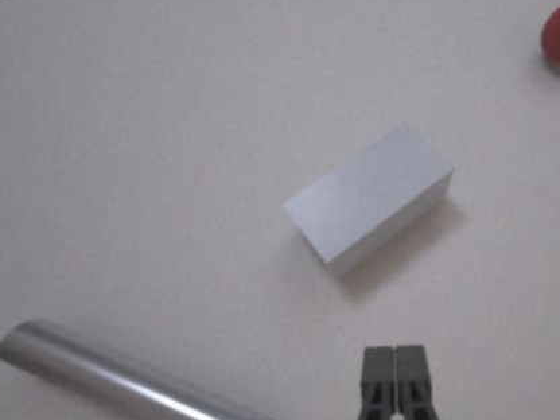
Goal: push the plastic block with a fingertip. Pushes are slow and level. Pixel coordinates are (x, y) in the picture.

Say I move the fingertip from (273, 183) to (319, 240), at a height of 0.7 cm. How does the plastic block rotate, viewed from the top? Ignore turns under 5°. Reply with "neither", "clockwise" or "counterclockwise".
counterclockwise
